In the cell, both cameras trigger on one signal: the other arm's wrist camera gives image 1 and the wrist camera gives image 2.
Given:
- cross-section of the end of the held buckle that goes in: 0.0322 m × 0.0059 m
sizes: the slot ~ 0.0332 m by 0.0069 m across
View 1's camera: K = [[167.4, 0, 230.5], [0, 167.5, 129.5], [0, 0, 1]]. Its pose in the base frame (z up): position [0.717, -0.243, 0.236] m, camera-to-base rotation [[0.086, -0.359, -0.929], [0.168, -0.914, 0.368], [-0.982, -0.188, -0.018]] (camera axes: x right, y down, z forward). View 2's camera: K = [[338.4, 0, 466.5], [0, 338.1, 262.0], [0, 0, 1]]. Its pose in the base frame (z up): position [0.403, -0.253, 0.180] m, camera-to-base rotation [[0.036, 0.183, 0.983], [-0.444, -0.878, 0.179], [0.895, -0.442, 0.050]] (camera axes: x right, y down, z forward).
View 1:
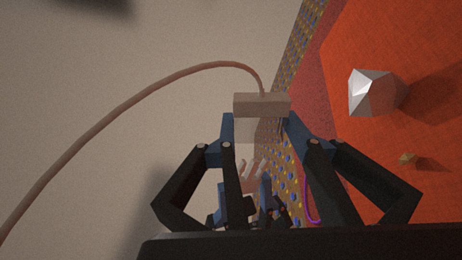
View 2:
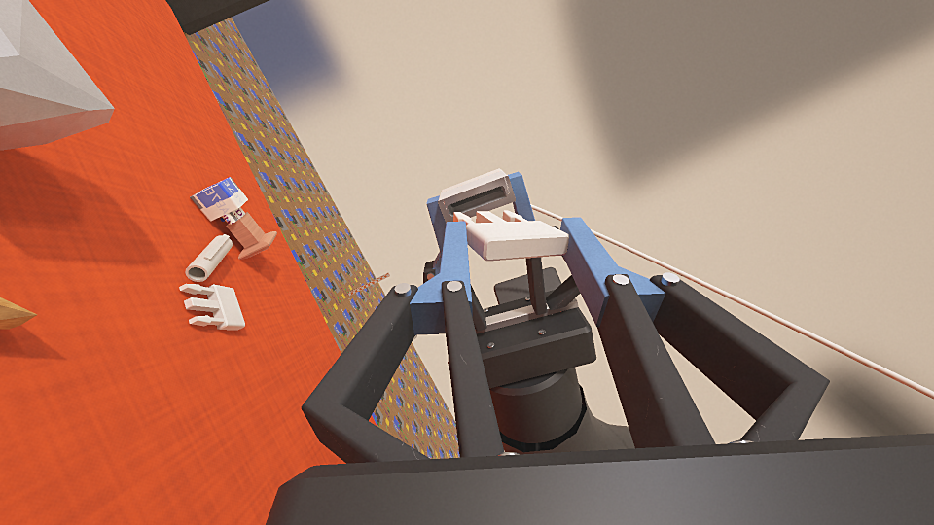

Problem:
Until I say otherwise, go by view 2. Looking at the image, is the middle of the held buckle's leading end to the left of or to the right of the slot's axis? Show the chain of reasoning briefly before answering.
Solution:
Leading end at (481, 217), slot at (476, 201)
Gap along the axis ≈ 25.8 mm
Pushed straight in, it lands at (479, 206)
Its miss has a component of 2.2 px right
Scale that way ≈ 1.8 px/mm
Offset = 2.2 / 1.8 = 1.2 mm
So: right

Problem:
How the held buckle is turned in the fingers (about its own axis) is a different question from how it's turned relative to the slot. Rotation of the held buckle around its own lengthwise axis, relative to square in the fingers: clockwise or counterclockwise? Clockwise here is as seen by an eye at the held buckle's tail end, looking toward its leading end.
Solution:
clockwise

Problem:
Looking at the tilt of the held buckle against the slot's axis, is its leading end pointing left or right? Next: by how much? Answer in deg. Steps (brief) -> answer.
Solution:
Leading end at (481, 217)
30 mm back along its center line: (509, 235)
If it were straight, that would be at (486, 234)
The difference has a component of 24.2 px right
At about 2.46 px/mm, that's 24.2 / 2.46 = 9.8 mm
Its tail end leans asin(9.8 / 30) = 19° that way, so its leading end points left
So: left, 19°

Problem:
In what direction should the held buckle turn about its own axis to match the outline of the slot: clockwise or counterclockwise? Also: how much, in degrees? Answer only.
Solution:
counterclockwise, 23°

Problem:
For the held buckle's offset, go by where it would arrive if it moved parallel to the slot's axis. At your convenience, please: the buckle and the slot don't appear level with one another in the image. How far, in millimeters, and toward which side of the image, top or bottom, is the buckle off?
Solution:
Toward the bottom, 2.8 mm

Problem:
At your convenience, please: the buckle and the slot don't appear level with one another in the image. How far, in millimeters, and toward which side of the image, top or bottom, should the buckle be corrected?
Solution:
Toward the top, 2.8 mm
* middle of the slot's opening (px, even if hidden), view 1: (257, 137)
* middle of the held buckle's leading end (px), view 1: (255, 160)
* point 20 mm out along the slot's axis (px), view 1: (256, 153)
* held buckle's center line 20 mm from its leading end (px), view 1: (248, 175)
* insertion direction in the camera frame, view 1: [-0.03, -0.79, -0.61]
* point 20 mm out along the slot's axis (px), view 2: (478, 208)
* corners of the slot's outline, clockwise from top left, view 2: (446, 205), (503, 184), (507, 196), (451, 217)
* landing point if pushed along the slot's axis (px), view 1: (257, 139)

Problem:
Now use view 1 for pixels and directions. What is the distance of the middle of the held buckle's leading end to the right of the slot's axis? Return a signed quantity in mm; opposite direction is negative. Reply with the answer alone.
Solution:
0.2

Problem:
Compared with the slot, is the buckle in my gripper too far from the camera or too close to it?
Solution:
It's too close to the camera.

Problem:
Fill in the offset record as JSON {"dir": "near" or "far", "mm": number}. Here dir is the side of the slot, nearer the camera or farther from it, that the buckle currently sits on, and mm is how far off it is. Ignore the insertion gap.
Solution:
{"dir": "near", "mm": 3.1}

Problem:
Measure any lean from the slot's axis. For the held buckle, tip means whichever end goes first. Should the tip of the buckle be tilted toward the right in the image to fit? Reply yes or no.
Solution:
no

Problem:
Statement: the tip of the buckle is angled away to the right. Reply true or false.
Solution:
true
